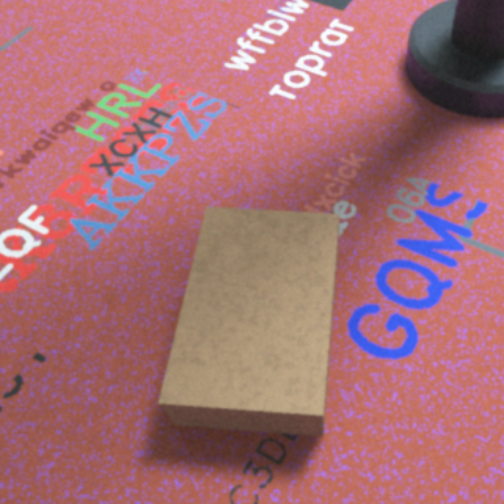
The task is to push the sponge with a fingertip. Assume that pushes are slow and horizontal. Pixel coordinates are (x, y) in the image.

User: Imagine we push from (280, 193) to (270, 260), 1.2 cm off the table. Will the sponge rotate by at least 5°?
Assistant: No.
